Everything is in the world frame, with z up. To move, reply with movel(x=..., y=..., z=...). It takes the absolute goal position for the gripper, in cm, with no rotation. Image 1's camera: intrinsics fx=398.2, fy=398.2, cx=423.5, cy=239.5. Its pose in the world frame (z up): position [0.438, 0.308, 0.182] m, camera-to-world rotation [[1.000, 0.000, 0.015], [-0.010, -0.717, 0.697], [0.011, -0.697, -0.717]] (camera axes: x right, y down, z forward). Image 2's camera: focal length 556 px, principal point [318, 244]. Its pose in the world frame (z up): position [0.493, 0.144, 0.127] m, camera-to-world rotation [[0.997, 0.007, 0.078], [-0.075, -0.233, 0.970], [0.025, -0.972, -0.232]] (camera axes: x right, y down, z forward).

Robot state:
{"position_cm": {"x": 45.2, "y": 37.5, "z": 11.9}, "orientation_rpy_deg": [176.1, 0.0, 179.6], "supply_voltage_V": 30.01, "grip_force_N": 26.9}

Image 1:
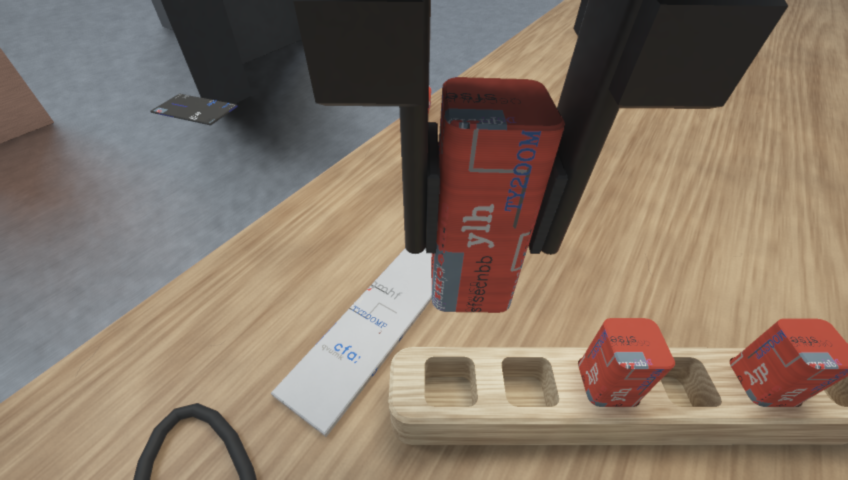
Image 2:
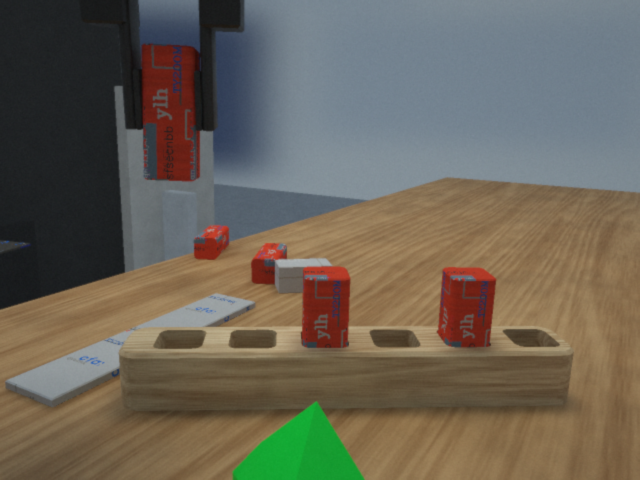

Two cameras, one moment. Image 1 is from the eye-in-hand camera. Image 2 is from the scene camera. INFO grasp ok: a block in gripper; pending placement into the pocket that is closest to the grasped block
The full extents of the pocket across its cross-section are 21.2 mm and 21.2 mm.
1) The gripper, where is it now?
{"x": 45.2, "y": 37.5, "z": 11.9}
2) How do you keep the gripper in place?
movel(x=45.2, y=37.5, z=11.9)
